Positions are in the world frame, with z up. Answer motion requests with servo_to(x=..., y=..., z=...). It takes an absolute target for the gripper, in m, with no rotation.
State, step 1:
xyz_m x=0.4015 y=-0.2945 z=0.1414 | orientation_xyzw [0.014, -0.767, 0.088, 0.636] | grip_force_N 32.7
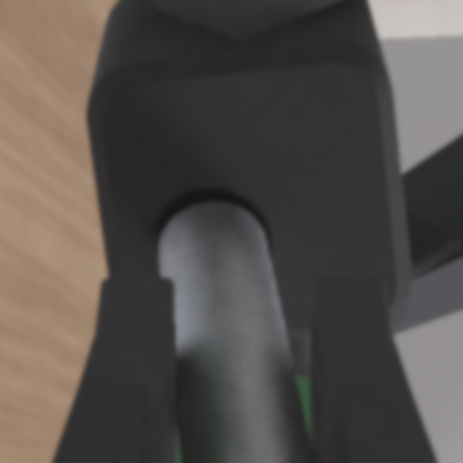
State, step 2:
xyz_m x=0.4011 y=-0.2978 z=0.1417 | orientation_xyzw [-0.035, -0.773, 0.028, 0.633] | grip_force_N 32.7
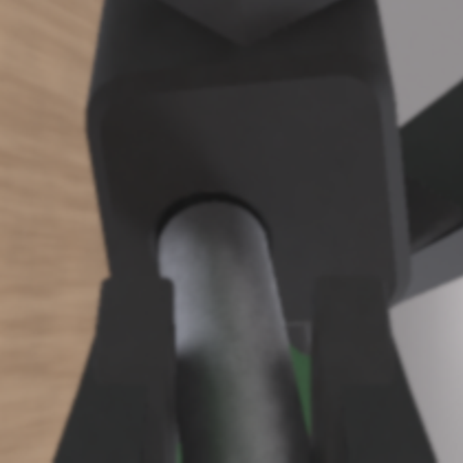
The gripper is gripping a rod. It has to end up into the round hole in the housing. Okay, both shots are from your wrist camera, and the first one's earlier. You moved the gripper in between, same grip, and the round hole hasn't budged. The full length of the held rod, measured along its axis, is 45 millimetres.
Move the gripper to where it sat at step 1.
servo_to(x=0.4015, y=-0.2945, z=0.1414)

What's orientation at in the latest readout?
[-0.035, -0.773, 0.028, 0.633]
